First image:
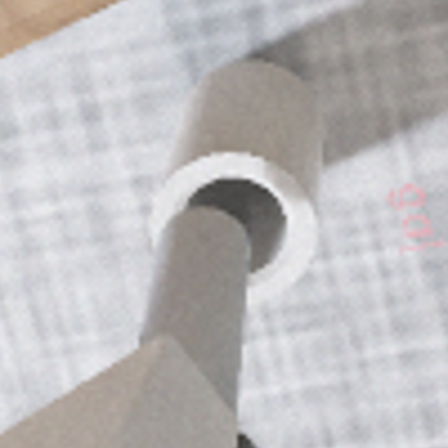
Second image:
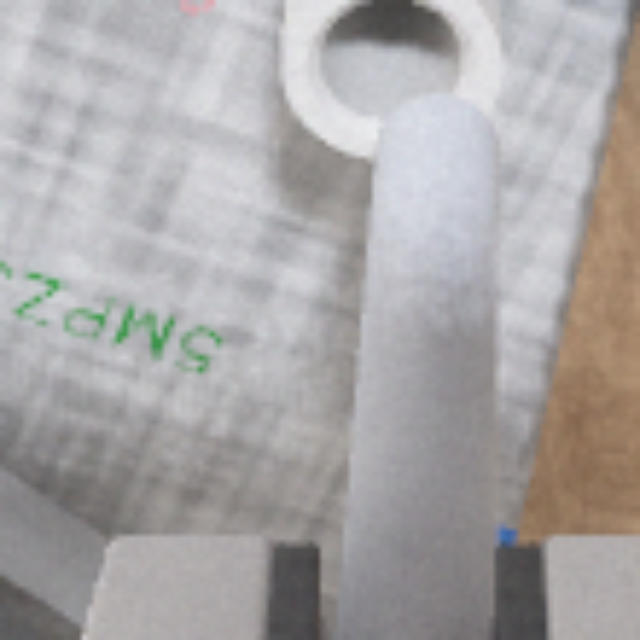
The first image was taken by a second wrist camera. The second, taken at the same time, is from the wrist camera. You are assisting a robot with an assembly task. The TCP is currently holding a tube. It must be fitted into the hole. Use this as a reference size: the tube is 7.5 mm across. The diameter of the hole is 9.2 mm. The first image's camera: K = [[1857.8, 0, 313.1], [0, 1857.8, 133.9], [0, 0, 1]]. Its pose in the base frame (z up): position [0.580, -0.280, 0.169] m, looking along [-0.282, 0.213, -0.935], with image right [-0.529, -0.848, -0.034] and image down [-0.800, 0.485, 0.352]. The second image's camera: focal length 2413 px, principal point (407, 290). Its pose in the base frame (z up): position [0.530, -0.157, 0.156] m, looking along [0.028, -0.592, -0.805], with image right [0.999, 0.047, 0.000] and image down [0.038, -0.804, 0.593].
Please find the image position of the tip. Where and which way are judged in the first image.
(203, 249)
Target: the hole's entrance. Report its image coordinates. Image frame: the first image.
(233, 230)
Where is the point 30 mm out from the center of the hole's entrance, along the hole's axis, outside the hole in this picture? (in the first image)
(201, 402)
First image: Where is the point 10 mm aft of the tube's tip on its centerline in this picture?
(195, 307)
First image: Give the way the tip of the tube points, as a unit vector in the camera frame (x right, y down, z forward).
[0.00, -0.37, 0.93]
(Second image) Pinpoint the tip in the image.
(437, 146)
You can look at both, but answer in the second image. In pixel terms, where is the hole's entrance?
(391, 68)
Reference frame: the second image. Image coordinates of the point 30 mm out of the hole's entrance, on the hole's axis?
(388, 358)
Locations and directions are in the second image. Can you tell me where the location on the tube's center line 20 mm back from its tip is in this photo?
(428, 352)
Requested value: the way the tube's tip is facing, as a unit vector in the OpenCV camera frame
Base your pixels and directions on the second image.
[0.04, -0.60, 0.80]
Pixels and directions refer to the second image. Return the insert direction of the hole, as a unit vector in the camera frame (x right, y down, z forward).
[0.00, -0.59, 0.81]
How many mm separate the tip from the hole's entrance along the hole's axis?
9.2 mm
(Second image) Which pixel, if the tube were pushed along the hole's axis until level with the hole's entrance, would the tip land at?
(436, 67)
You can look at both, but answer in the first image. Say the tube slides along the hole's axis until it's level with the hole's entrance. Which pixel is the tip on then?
(213, 205)
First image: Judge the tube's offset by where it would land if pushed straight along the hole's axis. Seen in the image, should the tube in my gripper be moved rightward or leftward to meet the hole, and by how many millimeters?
Rightward, 2.1 mm
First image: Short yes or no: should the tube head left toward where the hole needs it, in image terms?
No
